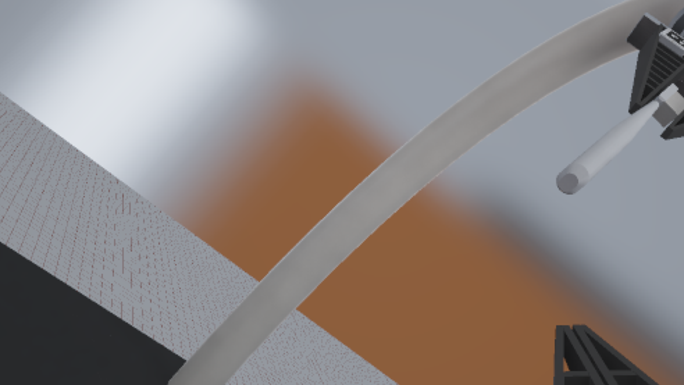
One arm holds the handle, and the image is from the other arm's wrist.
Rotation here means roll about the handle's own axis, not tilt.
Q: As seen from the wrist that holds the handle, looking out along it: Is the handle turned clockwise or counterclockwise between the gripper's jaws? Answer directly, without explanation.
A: Counterclockwise
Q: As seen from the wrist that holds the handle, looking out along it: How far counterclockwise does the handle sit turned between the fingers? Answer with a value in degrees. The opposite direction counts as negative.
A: 10.8
